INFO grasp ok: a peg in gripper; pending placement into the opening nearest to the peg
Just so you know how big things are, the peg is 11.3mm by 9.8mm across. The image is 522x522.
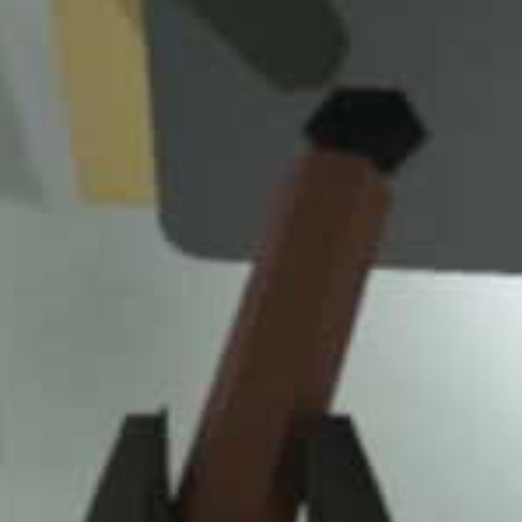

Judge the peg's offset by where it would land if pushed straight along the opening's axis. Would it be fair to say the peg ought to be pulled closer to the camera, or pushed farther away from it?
pushed
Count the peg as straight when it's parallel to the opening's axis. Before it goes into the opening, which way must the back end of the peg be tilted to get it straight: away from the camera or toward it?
The back end must be tilted 10° toward the camera.
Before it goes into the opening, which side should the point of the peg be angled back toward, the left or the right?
It should be angled back toward the left.
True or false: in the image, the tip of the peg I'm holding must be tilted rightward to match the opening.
False
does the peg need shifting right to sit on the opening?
yes
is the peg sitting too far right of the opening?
no
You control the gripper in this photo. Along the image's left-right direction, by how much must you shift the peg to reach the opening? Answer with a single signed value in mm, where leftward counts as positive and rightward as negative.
-2.6 mm
